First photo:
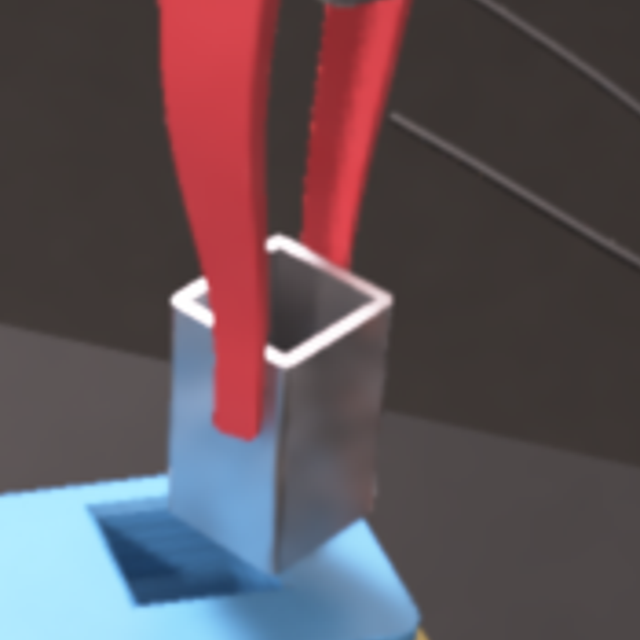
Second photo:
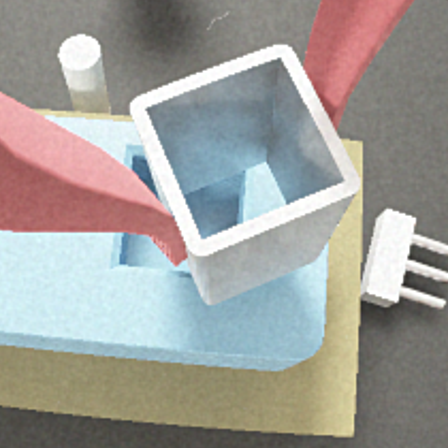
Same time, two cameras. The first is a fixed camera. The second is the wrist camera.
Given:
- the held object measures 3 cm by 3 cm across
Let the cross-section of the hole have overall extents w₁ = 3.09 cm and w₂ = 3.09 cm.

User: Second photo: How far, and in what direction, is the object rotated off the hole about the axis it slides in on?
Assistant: 28 degrees counterclockwise
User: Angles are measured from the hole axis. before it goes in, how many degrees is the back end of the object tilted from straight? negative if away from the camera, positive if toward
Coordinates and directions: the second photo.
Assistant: +3°
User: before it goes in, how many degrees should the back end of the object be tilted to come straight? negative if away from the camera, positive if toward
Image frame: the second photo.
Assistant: -3°
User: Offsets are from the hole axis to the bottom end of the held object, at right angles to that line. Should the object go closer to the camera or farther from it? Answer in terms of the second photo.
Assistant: Farther
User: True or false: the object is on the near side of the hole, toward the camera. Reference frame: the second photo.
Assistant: True
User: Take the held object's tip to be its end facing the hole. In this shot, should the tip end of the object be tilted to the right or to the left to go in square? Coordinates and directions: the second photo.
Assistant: It should be tilted to the left.
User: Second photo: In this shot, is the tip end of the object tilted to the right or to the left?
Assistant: It's tilted to the right.
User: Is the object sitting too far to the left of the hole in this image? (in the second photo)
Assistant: No
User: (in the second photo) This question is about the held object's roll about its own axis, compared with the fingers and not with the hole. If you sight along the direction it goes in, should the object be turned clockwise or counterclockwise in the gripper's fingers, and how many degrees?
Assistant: Counterclockwise, 18 degrees
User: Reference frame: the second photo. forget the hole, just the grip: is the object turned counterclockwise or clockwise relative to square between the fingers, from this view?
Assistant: clockwise
